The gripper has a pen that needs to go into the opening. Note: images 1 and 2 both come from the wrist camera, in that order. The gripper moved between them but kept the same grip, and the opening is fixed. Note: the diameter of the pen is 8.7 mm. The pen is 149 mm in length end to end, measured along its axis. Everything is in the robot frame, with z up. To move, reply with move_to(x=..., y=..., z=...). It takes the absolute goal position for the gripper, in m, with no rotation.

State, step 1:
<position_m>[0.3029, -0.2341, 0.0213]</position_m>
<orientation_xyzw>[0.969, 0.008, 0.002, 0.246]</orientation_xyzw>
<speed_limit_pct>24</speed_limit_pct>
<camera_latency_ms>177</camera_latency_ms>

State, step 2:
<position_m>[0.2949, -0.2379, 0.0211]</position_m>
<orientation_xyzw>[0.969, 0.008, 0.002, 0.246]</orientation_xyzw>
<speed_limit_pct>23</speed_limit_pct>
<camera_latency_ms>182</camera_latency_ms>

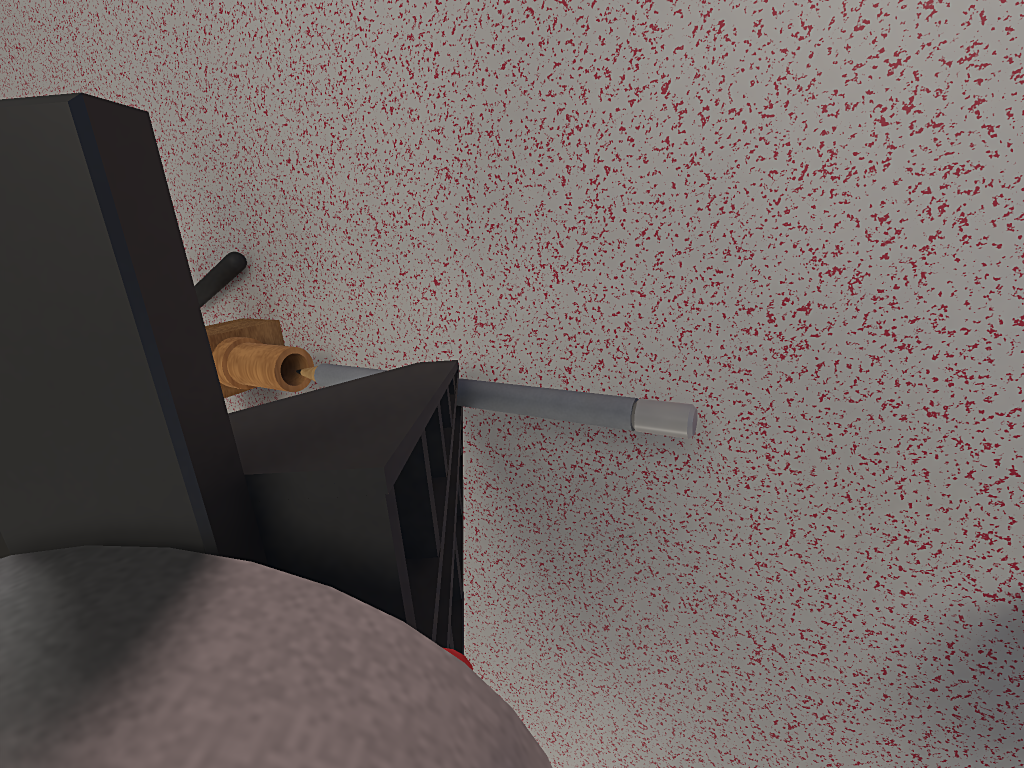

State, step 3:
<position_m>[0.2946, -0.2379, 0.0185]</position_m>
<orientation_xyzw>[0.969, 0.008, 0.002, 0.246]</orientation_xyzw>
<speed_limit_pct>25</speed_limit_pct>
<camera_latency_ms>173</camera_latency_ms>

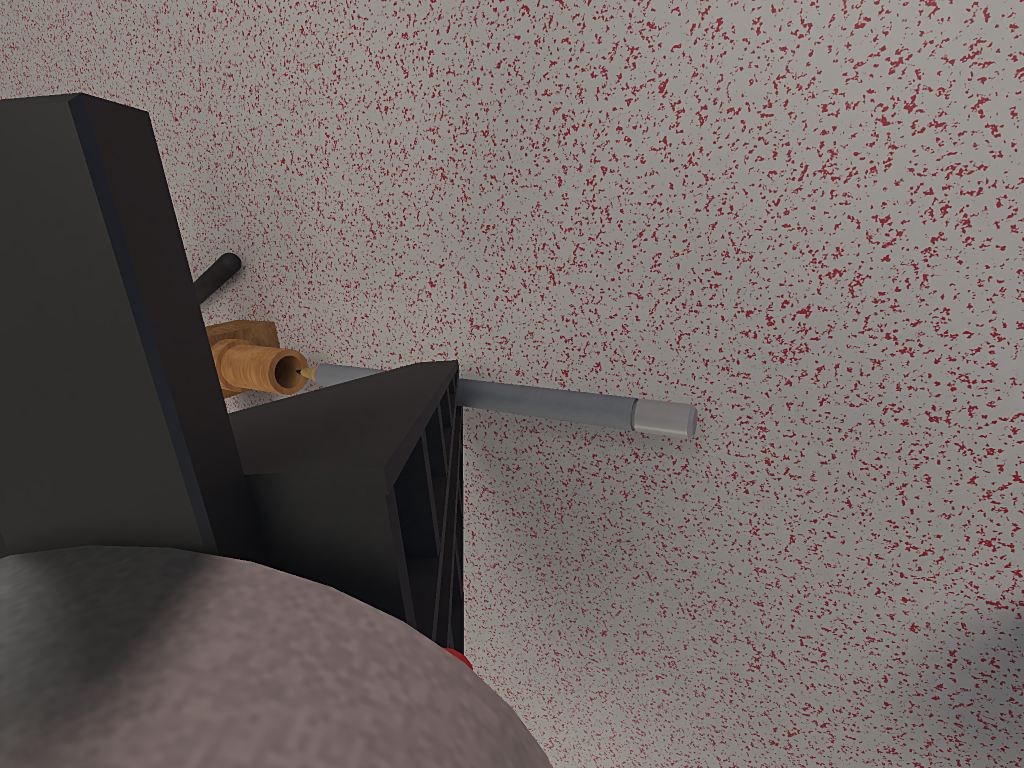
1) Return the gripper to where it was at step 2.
move_to(x=0.2949, y=-0.2379, z=0.0211)
